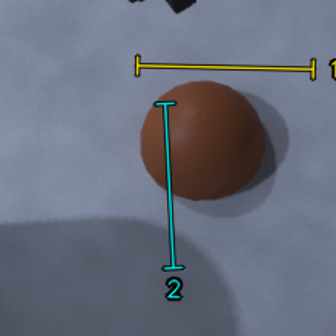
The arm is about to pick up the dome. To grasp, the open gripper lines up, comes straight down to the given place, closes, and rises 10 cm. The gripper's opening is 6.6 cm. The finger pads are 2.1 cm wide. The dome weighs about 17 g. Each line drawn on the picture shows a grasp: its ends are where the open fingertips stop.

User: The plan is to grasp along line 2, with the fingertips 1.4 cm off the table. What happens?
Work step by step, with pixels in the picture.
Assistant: Open fingertips: (165, 103) and (173, 267)
Way in: a finger hits the dome at (192, 93).
Answer: A finger hits the dome on the way in.
